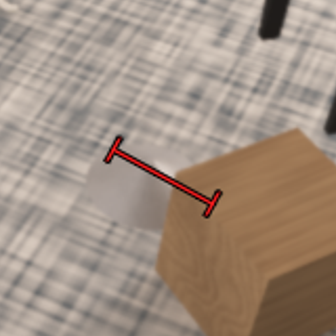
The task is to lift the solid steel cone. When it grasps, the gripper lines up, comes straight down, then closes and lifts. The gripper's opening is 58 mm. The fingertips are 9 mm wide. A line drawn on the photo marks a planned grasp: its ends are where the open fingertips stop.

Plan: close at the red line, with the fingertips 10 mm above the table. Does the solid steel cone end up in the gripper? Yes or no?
No
